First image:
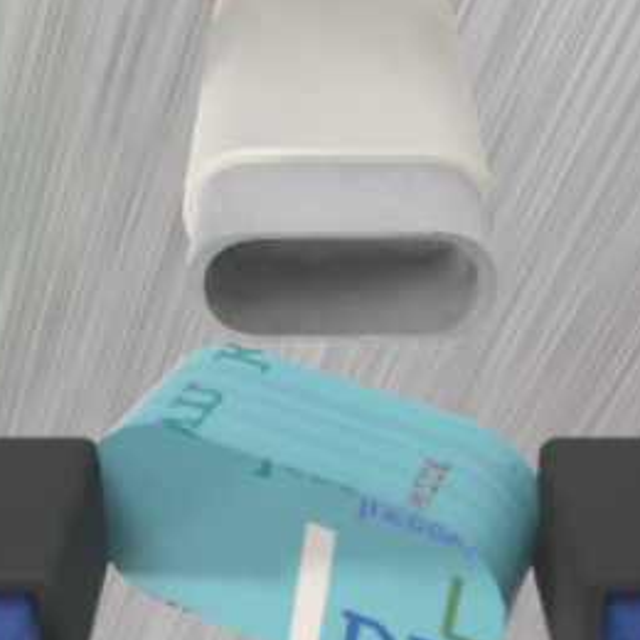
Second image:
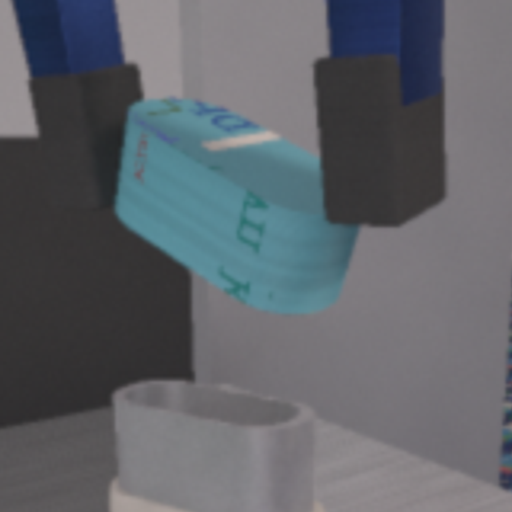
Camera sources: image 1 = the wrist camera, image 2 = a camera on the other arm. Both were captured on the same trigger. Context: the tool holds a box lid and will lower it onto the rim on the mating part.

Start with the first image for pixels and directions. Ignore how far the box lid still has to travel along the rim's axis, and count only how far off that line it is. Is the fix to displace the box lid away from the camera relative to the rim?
No

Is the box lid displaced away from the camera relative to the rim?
Yes

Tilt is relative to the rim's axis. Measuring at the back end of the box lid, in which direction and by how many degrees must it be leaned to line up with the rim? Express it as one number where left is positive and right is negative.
-22°

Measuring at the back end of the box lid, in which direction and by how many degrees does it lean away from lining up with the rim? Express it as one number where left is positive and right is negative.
+22°

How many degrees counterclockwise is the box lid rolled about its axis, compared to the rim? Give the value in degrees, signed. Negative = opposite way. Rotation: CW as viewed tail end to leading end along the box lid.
-6

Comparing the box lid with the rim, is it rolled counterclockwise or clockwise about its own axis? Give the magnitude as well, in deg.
Clockwise, 6 degrees

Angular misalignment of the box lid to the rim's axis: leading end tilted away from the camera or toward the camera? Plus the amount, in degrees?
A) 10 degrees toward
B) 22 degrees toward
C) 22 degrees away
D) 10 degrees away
D

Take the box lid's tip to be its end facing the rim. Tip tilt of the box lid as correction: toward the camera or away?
As correction, the tip should be tilted 10° toward the camera.

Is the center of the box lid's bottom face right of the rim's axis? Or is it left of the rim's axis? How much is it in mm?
Left, 0.2 mm

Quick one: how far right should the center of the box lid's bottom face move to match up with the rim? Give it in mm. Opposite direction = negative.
0.2

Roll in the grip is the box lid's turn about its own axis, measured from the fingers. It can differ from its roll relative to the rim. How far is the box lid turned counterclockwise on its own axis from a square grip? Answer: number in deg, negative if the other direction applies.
-8
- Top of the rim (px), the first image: (341, 288)
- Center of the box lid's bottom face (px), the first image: (344, 465)
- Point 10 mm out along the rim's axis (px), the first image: (343, 347)
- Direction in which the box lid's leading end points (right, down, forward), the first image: [0.37, -0.37, 0.85]
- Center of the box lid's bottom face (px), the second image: (224, 247)
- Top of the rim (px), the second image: (210, 402)
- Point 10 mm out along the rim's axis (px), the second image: (208, 335)
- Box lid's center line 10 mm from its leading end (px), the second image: (239, 182)
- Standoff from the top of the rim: 22.1 mm
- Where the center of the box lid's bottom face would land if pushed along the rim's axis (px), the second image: (228, 395)
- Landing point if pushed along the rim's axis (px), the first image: (340, 320)
